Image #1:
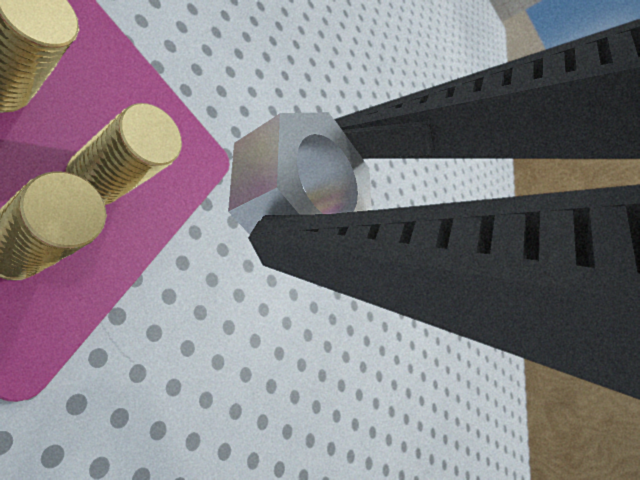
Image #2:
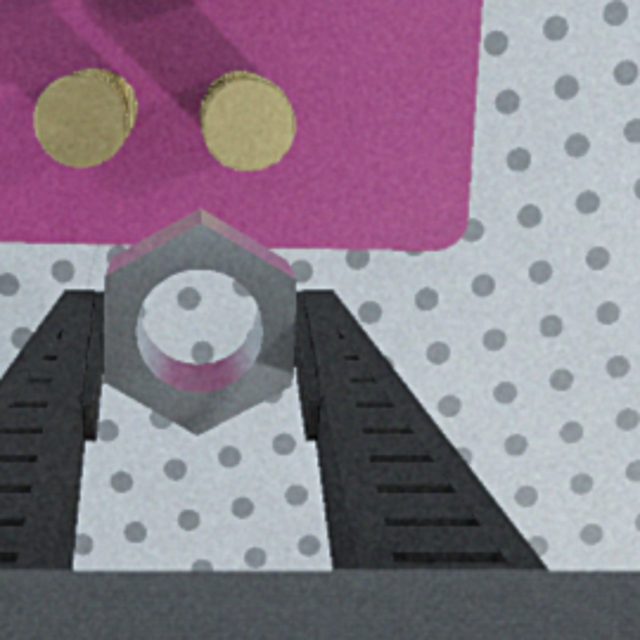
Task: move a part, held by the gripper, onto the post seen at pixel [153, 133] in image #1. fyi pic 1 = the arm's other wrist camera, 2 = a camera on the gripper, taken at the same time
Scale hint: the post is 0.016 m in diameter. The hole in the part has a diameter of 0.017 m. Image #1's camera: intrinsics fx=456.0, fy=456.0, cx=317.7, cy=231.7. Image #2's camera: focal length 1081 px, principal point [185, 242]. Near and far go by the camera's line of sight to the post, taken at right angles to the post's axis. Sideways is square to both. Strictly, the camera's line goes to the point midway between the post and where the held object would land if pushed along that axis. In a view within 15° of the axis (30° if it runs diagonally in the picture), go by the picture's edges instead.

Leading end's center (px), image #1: [280, 199]
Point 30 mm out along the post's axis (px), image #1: [230, 72]
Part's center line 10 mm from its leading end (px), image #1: [315, 182]
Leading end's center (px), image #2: [198, 307]
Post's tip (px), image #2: [248, 124]
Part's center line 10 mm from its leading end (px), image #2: [199, 325]
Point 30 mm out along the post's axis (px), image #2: [258, 142]
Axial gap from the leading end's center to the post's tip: 26 mm
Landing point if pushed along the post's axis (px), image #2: [198, 270]
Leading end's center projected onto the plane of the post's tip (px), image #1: [208, 231]

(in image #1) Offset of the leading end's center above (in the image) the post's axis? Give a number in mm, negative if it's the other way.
-26

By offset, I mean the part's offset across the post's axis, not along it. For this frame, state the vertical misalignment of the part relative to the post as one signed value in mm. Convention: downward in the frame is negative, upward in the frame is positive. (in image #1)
-26 mm

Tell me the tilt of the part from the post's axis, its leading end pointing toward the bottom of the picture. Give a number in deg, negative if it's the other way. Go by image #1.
+1

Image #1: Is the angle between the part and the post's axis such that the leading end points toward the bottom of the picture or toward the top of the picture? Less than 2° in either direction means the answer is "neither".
neither
